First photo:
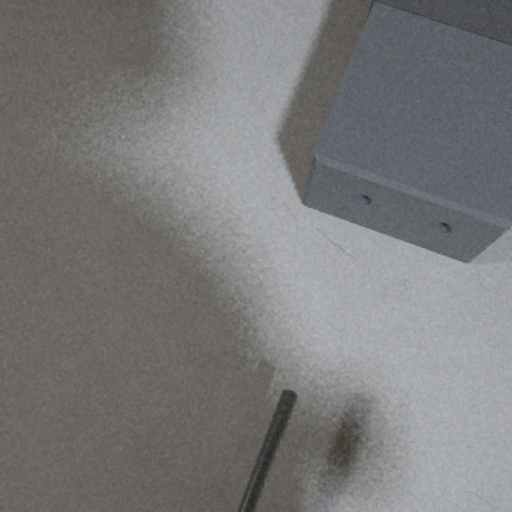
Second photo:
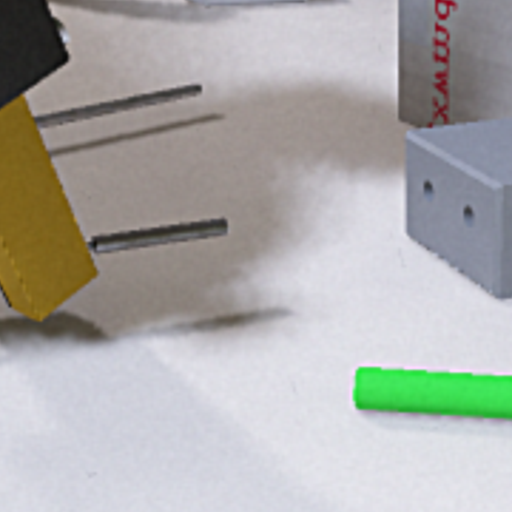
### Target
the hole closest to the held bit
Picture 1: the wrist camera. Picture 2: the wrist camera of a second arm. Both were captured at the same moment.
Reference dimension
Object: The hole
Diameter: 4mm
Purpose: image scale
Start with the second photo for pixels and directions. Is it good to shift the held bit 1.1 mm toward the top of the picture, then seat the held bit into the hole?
Yes. It's already straight, so go ahead.

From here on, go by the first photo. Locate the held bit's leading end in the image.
[291, 391]

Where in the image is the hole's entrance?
[361, 199]

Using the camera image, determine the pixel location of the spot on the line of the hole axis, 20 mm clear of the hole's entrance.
[325, 294]

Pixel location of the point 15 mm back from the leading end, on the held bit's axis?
[261, 469]

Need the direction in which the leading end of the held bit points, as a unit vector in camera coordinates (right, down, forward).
[0.37, -0.92, 0.15]

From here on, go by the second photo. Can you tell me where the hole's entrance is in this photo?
[428, 191]

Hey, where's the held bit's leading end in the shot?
[226, 226]

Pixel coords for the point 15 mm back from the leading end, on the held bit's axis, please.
[141, 238]

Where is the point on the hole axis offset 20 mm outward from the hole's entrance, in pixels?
[327, 205]

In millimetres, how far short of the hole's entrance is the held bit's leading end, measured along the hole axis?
39.1 mm

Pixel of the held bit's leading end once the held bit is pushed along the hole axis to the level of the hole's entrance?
[429, 197]

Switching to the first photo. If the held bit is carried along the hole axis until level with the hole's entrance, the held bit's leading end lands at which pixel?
[362, 202]
